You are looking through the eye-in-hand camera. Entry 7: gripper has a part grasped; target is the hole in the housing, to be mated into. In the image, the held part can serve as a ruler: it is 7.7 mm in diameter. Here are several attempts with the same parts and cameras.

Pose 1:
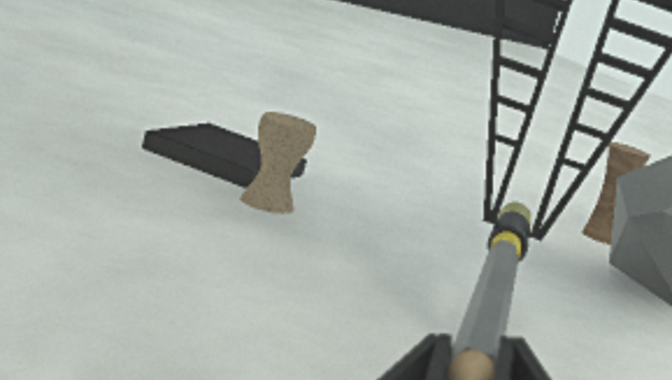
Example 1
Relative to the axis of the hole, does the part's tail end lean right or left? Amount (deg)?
0°
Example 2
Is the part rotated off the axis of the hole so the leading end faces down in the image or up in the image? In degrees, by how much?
0°
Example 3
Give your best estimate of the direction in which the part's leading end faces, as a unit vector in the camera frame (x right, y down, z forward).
[-0.05, -0.07, 1.00]

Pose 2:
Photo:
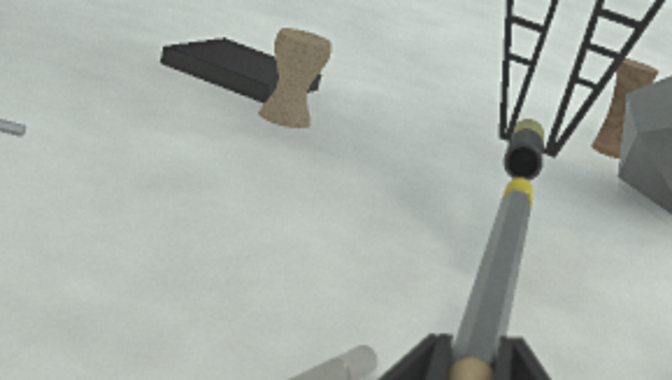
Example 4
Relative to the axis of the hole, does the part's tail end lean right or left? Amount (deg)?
Left, 1°
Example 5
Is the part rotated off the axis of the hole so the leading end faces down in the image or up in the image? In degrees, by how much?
Up, 2°
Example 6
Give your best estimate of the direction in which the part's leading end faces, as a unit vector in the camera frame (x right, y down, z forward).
[-0.02, -0.19, 0.98]

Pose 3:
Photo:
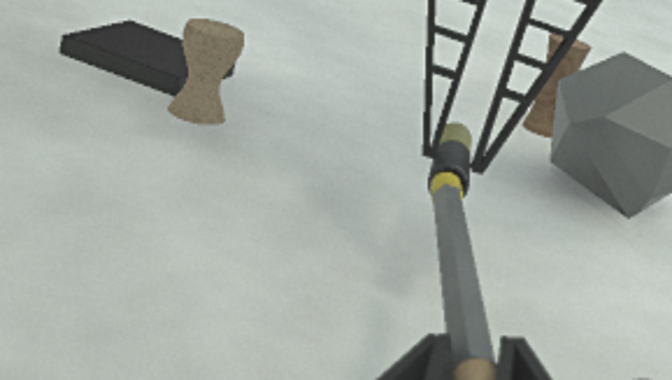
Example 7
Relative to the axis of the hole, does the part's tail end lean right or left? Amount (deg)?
Right, 4°
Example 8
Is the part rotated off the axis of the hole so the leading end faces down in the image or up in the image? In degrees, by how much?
Down, 1°
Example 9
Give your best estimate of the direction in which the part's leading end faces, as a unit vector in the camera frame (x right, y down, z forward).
[-0.17, -0.20, 0.96]
